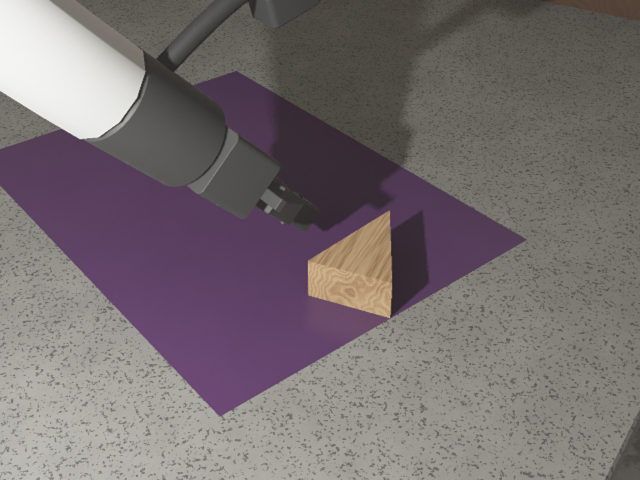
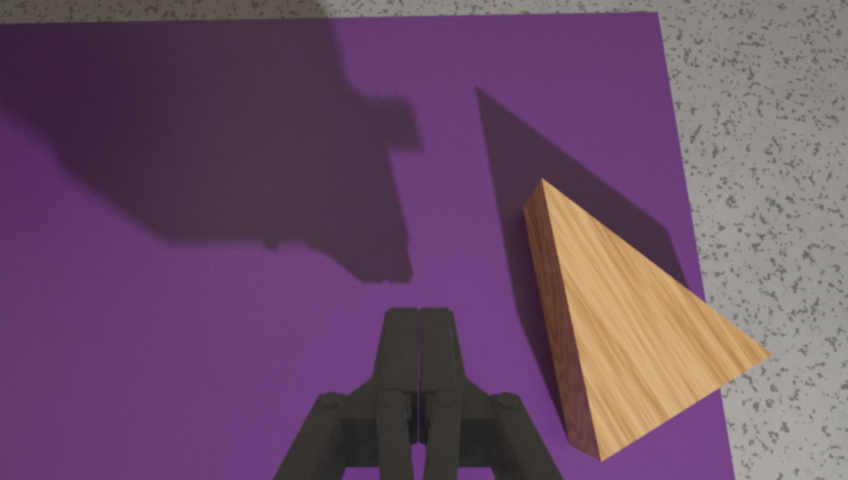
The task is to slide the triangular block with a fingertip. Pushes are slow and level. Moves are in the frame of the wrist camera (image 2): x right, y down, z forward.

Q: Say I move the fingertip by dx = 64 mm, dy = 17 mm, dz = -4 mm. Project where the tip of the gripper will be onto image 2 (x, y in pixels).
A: (616, 388)

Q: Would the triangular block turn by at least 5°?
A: Yes.

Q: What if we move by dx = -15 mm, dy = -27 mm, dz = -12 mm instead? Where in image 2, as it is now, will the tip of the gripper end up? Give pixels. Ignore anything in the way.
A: (370, 252)

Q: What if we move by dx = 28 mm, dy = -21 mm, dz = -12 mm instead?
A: (511, 272)

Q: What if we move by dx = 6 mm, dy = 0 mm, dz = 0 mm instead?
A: (438, 333)

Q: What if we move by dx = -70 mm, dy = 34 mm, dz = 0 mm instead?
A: (205, 434)

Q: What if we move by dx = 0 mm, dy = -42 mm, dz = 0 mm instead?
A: (419, 204)

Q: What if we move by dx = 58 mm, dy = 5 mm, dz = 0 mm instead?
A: (594, 346)
